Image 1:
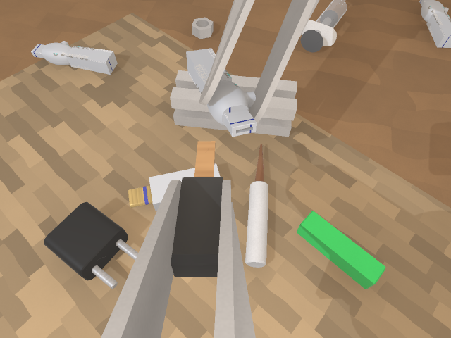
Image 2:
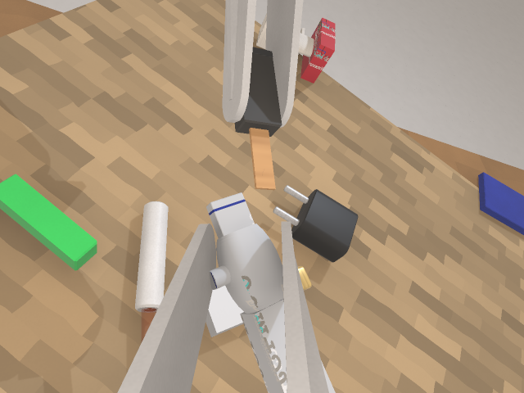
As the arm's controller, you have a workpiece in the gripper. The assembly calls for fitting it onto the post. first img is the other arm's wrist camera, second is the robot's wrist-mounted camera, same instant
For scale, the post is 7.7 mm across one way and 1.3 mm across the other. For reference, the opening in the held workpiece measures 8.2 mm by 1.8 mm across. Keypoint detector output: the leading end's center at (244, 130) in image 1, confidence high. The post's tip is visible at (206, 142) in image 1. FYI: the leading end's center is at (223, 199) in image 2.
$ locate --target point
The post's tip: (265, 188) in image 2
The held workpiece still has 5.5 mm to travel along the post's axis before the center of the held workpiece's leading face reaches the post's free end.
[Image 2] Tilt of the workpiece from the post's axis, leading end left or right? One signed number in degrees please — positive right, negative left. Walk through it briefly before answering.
Leading end at (223, 199)
50 mm back along its center line: (281, 344)
If it were straight, that would be at (235, 362)
The difference has a component of 47.1 px right
At about 3.3 px/mm, that's 47.1 / 3.3 = 14.3 mm
Its tail end leans asin(14.3 / 50) = 17° that way, so its leading end points left
Answer: -17
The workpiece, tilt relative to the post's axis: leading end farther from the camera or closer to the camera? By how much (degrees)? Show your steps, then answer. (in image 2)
If it were straight, the workpiece would be seen about 71° from end-on
It's seen about 81° from end-on
Its tail end leans 81 - 71 = 10° farther from the camera, so its leading end points closer to the camera
Answer: closer, 10°
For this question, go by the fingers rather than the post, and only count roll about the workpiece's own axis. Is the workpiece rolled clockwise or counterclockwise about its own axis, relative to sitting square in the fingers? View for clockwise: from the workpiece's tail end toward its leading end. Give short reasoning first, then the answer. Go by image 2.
Across its leading end, its midline runs from (207, 204) to (239, 194)
Square in the fingers, that would run from (207, 206) to (240, 192)
So it's rolled about 29° clockwise
Answer: clockwise
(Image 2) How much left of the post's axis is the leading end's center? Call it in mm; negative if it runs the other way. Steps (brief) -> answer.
Leading end at (223, 199), post at (265, 188)
Gap along the axis ≈ 5.5 mm
Pushed straight on, it lands at (222, 183)
Its miss has a component of 41.9 px left
Scale that way ≈ 2.85 px/mm
Offset = 41.9 / 2.85 = 14.7 mm
Answer: 14.7
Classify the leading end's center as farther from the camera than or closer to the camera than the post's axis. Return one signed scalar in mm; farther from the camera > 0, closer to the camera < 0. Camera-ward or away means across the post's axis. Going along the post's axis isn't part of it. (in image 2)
-9.0
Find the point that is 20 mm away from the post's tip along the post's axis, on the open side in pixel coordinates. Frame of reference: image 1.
(208, 114)
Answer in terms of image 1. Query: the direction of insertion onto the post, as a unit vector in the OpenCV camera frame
[-0.01, 0.73, -0.68]
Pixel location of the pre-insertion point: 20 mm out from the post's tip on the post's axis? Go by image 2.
(271, 243)
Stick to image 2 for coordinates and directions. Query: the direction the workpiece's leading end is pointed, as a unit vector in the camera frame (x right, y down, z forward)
[-0.38, -0.92, 0.12]
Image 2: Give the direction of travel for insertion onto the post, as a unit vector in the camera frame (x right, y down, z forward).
[-0.10, -0.94, 0.33]
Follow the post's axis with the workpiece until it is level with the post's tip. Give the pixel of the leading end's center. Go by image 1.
(245, 138)
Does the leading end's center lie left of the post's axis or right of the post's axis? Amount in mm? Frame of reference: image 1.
right, 17.1 mm
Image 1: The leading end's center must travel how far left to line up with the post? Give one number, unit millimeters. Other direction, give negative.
17.1
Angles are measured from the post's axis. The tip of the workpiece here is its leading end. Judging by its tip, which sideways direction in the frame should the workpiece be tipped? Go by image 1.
Left
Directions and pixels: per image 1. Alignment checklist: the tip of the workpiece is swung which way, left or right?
right
